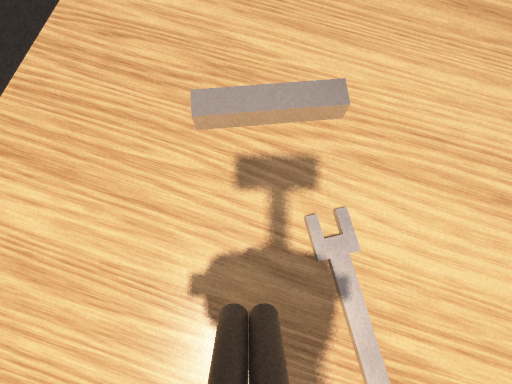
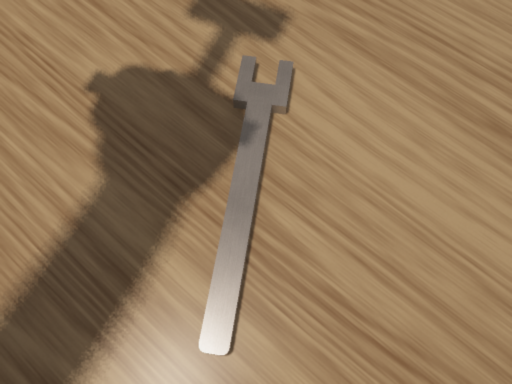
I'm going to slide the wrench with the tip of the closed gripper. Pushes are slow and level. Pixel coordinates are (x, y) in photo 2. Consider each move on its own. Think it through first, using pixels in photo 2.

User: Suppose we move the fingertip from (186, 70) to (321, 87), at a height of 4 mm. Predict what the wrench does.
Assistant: Center of mass: (246, 175)
Looking along the push, its line passes 84 mm left of the center of mass.
Pushing on the left turns it clockwise.
Answer: It slides, and turns clockwise by about 30° (seen from above).

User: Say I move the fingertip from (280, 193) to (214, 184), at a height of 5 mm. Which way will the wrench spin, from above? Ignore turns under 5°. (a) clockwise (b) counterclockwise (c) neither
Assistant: Center of mass: (246, 175)
Looking along the push, its line passes 10 mm left of the center of mass.
Pushing on the left turns it clockwise.
Answer: a
